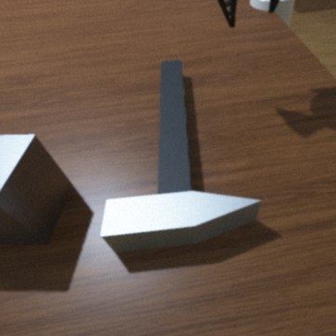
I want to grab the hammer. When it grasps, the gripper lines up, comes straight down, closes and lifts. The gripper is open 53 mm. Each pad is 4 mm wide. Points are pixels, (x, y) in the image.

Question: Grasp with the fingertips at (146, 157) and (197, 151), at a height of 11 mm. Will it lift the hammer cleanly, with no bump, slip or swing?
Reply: No.
